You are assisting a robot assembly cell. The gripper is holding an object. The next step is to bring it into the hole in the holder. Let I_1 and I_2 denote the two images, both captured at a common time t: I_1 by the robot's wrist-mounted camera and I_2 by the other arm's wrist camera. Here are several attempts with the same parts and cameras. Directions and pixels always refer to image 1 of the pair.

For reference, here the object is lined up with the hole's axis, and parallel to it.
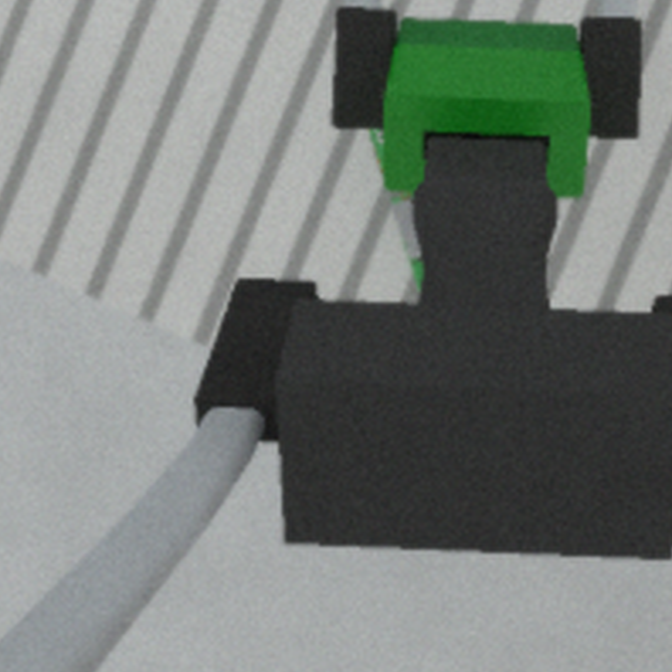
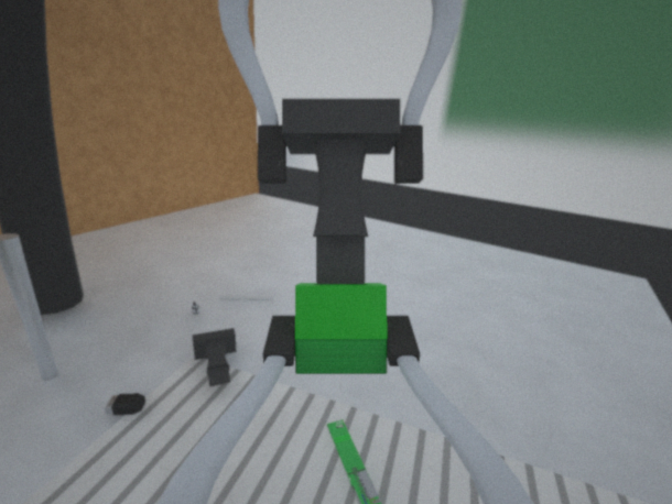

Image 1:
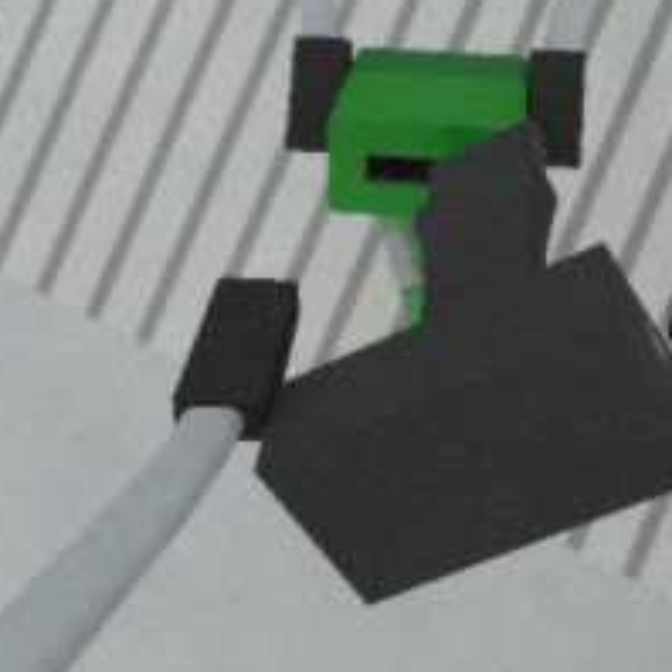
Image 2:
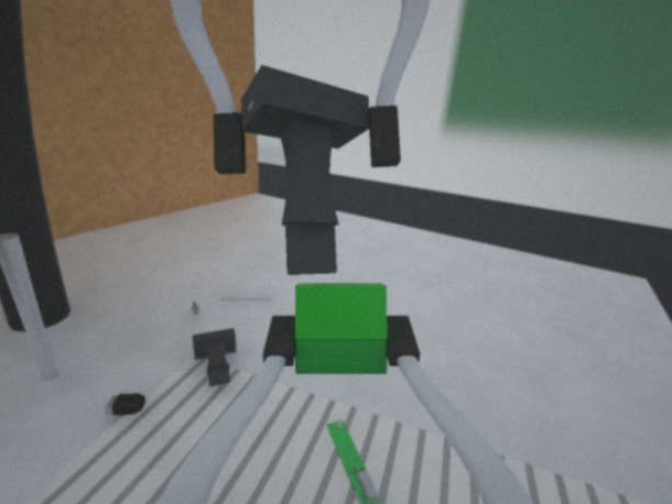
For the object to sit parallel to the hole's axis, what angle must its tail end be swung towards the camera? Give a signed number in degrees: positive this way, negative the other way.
+2
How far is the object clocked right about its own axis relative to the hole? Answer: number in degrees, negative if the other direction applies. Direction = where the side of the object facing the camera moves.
-31
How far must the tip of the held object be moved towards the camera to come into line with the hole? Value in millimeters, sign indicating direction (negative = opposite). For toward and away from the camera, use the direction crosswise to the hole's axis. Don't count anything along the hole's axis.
-9
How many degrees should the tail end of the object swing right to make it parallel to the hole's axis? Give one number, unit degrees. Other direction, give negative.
-3
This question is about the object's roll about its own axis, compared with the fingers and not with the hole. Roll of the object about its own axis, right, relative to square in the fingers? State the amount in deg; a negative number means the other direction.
-31
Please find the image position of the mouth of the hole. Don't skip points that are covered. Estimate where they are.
(424, 172)

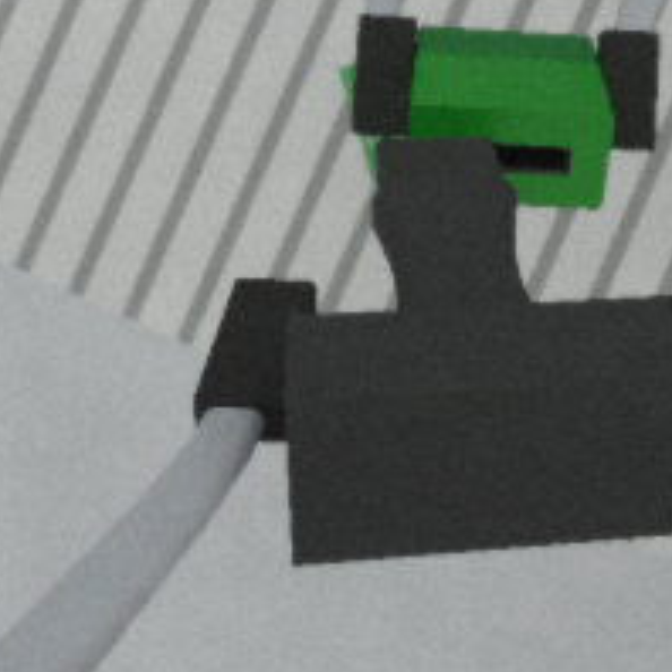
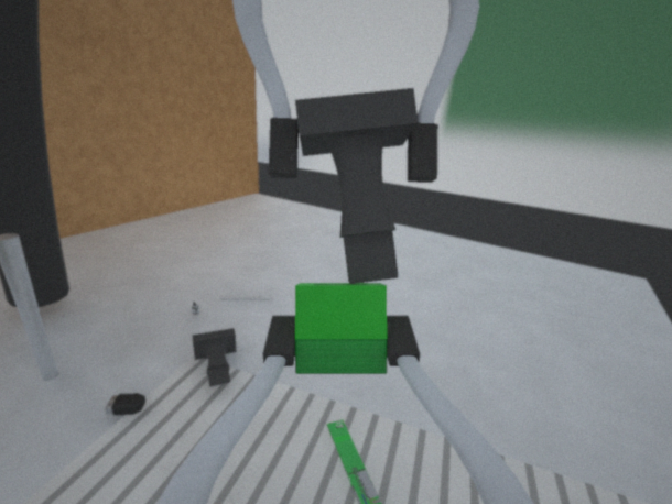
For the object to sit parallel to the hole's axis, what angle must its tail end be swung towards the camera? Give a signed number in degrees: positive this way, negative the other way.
0
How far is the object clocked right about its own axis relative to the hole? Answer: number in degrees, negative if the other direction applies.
-2
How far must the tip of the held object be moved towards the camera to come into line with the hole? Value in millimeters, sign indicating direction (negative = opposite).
-3
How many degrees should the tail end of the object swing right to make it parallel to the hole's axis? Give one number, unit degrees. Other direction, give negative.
-7
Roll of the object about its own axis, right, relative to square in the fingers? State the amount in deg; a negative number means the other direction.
0
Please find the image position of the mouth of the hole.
(508, 158)
